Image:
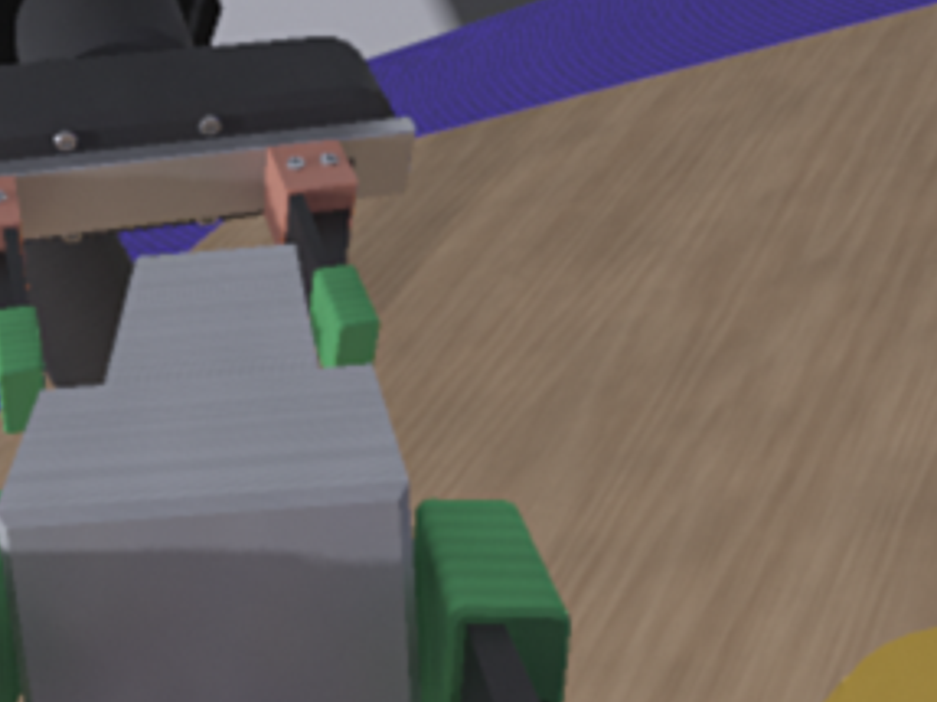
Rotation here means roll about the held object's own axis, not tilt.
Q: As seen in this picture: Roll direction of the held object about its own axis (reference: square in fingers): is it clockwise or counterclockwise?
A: counterclockwise
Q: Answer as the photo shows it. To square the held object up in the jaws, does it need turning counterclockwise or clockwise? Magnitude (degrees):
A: clockwise, 6 deg
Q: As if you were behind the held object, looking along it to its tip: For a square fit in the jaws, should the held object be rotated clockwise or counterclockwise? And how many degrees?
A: clockwise, 6 deg
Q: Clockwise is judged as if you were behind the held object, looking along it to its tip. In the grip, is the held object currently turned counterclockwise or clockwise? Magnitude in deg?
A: counterclockwise, 6 deg
